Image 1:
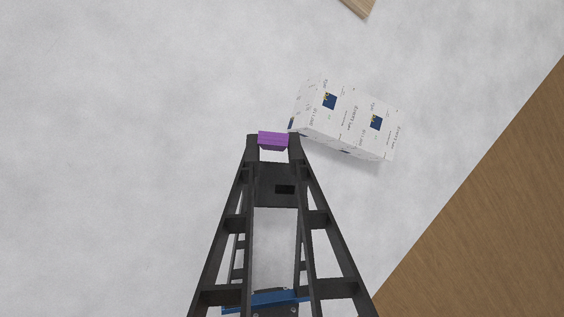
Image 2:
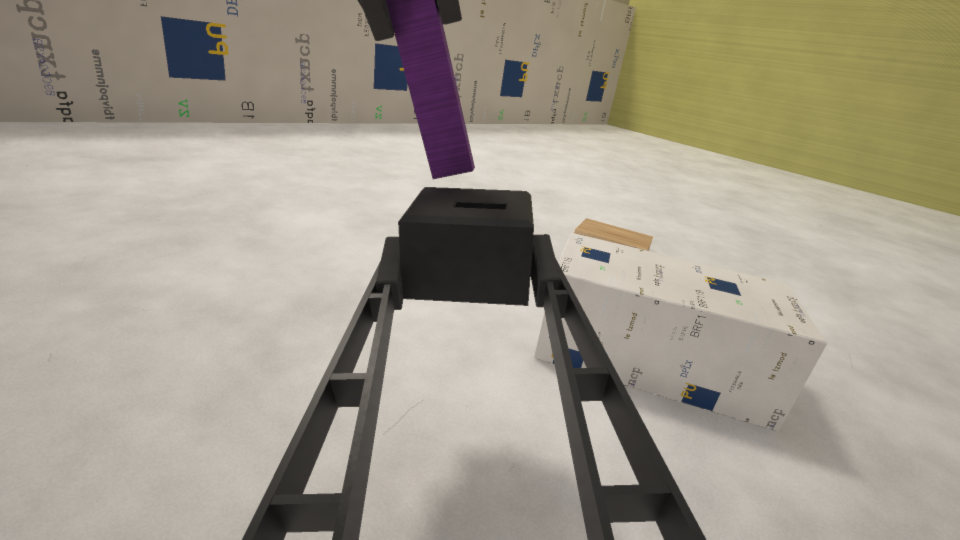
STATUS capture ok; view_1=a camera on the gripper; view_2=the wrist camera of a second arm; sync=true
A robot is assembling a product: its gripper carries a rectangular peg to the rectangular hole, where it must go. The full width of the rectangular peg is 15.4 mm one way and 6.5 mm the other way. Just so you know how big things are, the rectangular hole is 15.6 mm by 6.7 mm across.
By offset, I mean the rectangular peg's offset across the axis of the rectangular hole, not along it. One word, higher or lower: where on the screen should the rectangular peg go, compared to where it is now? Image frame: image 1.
lower
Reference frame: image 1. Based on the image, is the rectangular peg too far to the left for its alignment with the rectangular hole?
Yes
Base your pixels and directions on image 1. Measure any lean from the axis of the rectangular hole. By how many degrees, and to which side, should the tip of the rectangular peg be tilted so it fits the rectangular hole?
14° to the left
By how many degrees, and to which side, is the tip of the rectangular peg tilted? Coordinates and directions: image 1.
14° to the right
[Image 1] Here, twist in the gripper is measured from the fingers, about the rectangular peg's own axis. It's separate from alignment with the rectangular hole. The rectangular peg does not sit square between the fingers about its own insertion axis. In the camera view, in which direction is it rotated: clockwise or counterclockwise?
Clockwise
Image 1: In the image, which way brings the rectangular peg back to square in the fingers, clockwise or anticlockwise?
anticlockwise
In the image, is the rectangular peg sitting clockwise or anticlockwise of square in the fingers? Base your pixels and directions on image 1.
clockwise
